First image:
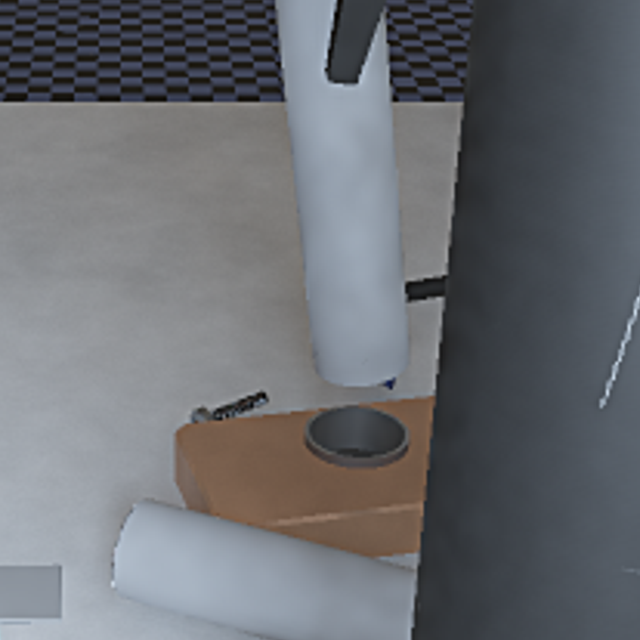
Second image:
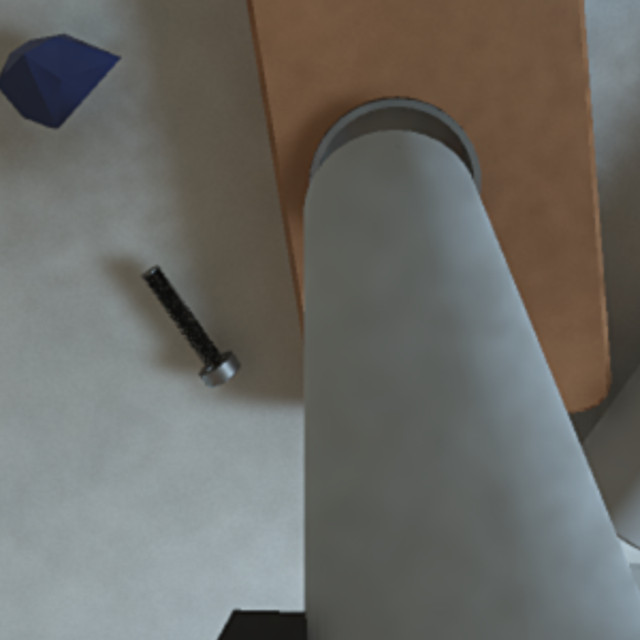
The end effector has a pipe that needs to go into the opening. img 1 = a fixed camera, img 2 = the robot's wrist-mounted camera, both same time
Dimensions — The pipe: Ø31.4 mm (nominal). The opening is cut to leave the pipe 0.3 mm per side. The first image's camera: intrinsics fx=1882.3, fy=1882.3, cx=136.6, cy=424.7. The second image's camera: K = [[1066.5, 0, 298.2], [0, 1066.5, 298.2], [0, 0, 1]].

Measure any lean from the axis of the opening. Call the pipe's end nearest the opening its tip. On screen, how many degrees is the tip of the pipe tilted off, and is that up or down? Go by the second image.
8.4°, up
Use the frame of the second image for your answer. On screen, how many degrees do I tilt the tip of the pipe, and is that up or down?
8.4°, down
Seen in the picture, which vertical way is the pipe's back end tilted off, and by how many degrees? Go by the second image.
Down, 8.4°
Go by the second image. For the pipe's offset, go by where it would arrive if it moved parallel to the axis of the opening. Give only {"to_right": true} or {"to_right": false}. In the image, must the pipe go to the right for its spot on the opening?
{"to_right": true}
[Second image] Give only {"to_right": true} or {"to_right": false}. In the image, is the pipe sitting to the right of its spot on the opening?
{"to_right": false}
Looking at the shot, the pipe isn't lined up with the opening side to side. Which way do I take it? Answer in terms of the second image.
Right
